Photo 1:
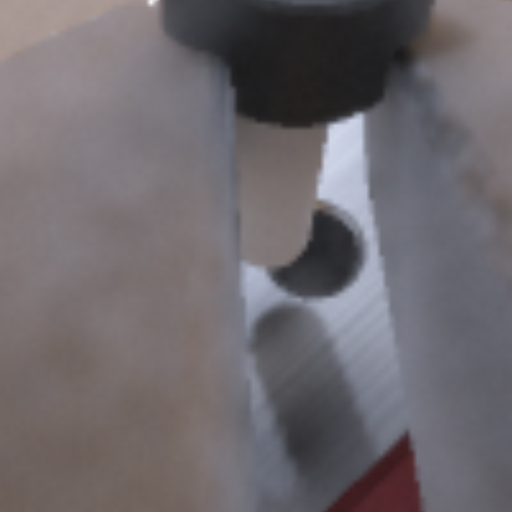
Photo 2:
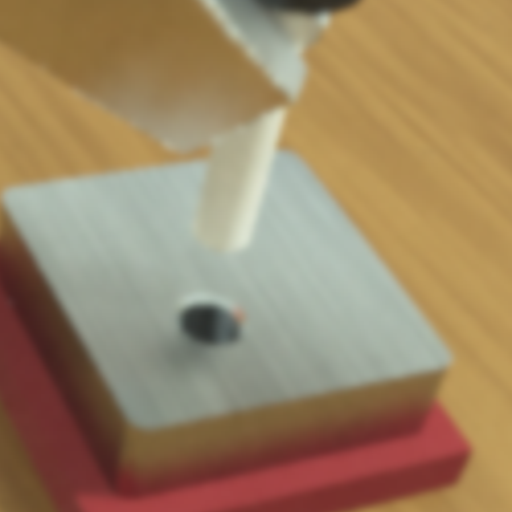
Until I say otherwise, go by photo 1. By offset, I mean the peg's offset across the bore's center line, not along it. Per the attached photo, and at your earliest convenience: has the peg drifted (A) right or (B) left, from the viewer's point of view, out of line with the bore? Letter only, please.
B
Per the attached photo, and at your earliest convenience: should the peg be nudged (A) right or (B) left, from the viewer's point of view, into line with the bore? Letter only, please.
A
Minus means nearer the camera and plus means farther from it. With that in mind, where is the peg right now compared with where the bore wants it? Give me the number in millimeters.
-2.5 mm
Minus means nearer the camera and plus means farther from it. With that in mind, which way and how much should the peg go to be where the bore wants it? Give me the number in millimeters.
+2.5 mm
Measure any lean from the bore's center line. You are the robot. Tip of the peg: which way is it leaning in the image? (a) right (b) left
b
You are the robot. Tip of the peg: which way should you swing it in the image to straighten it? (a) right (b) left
a
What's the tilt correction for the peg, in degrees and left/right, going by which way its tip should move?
3° right
